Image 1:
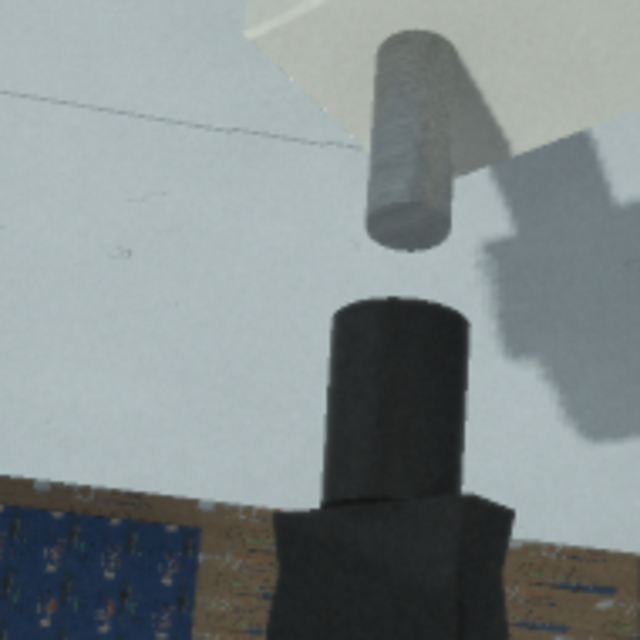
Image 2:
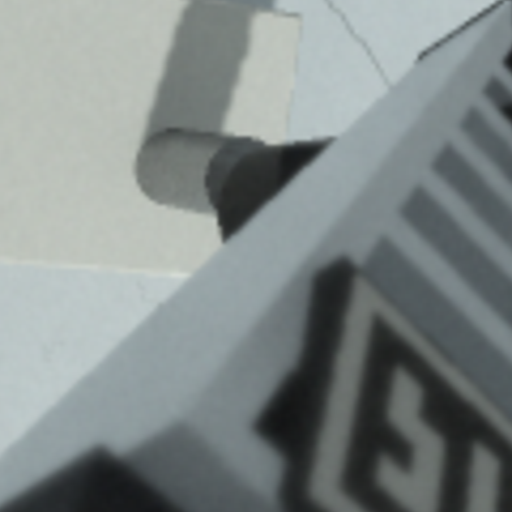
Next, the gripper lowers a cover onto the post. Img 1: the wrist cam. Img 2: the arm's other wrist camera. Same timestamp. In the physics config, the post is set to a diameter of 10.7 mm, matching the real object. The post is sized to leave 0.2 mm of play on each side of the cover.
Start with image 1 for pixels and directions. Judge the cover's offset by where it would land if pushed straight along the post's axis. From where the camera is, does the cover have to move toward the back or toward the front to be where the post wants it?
back
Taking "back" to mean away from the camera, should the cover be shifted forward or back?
back
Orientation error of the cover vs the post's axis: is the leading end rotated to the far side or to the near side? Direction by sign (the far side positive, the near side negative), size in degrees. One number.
-10
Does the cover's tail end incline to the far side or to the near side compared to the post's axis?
far side
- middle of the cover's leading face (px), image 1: x=401, y=322
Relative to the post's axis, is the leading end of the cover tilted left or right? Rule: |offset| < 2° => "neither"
neither
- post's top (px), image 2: x=245, y=179
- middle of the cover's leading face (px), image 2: x=279, y=215
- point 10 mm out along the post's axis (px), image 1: x=404, y=299
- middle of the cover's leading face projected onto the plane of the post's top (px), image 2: x=225, y=204
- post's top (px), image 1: x=408, y=227
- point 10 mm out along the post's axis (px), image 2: x=280, y=185
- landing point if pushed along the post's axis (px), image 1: x=407, y=208
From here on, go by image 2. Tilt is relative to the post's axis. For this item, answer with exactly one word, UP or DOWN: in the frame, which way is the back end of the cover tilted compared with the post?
UP
